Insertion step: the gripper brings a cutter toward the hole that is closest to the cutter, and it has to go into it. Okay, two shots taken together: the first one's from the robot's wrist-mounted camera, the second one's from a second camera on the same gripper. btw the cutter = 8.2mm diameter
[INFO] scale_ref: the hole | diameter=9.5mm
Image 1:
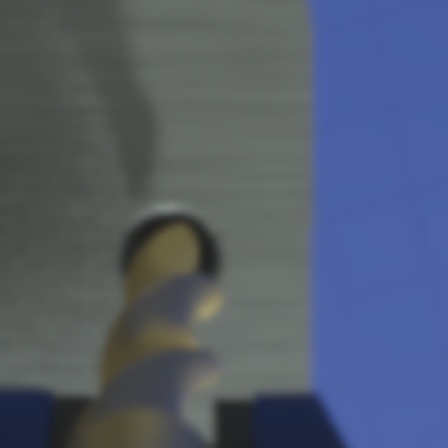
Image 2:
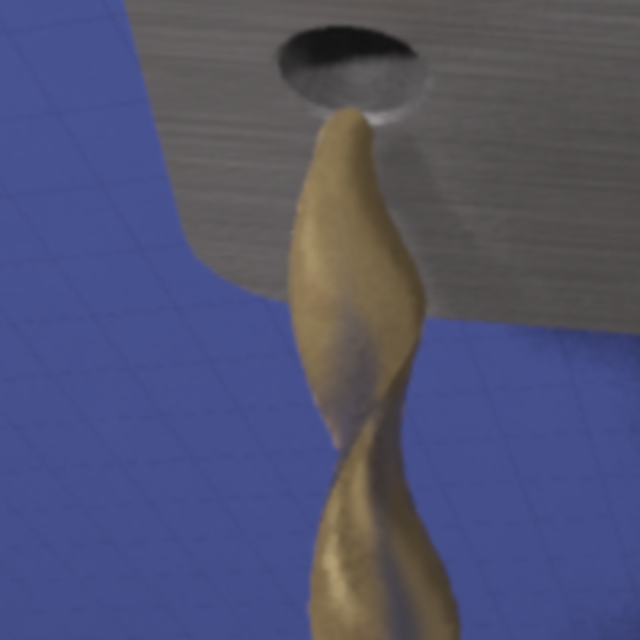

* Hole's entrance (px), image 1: (170, 259)
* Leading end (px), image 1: (177, 267)
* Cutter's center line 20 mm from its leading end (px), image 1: (168, 324)
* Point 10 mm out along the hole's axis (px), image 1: (186, 275)
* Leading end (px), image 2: (344, 149)
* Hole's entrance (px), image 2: (351, 77)
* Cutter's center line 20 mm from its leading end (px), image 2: (369, 434)
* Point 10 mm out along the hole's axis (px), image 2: (335, 215)
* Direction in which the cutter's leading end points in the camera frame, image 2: [-0.08, -0.91, 0.41]
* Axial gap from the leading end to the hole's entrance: 5.3 mm
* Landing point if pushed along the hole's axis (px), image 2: (353, 77)
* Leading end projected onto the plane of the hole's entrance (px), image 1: (169, 259)
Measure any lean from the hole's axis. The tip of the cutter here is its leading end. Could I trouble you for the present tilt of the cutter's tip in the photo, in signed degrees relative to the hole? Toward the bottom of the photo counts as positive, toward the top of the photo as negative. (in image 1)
-4°
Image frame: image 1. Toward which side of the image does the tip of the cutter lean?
Right
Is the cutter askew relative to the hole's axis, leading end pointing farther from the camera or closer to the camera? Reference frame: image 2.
Farther
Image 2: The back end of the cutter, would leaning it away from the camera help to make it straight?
Yes
